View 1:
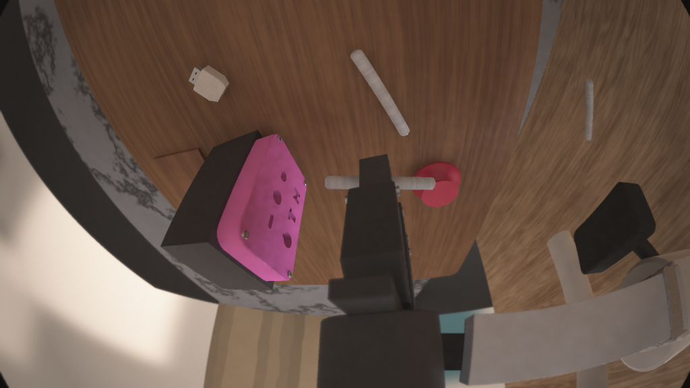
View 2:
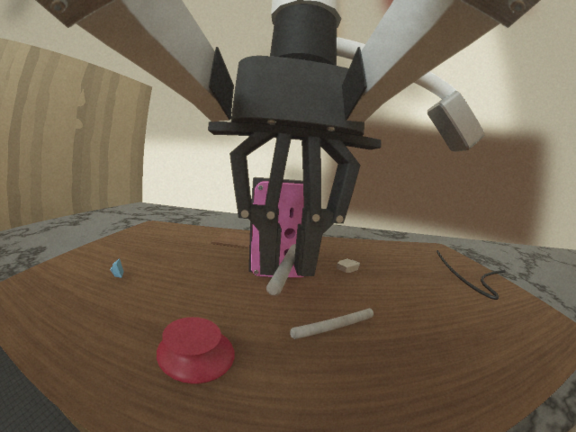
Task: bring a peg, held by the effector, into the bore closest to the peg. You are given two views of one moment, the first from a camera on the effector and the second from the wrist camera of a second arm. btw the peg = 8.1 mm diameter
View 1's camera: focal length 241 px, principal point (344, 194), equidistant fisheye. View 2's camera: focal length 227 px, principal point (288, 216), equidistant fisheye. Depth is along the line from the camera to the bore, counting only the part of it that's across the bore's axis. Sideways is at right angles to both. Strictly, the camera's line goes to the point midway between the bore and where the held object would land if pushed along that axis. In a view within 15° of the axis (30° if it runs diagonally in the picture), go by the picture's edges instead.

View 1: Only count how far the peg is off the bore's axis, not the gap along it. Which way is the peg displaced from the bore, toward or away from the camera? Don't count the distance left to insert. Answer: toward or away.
away
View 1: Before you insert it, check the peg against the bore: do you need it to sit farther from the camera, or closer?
Closer
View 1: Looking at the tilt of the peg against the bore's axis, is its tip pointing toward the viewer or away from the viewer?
toward
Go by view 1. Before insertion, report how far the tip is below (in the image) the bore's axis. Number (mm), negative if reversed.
-2.7
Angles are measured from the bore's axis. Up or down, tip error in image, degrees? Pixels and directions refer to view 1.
Up 12°
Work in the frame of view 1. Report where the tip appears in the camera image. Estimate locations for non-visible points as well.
(325, 182)
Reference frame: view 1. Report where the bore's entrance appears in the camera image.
(277, 196)
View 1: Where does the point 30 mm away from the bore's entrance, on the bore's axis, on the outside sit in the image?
(319, 188)
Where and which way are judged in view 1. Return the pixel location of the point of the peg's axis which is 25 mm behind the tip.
(365, 182)
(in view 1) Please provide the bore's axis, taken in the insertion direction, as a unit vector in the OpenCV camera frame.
[-0.96, 0.18, 0.24]
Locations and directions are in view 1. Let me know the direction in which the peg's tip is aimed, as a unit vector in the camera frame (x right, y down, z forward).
[-1.00, 0.00, -0.01]
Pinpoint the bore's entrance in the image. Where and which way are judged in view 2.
(289, 233)
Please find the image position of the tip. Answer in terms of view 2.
(295, 248)
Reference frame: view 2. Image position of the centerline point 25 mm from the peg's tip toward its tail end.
(289, 259)
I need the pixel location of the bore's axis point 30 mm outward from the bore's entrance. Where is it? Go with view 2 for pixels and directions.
(294, 243)
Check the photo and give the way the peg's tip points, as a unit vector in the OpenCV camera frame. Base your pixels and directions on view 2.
[0.20, -0.19, 0.96]
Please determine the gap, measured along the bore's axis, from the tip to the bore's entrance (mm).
33.9
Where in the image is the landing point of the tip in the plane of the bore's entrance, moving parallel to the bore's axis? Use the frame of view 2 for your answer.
(290, 236)
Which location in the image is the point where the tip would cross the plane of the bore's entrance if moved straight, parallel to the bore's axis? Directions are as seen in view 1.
(278, 192)
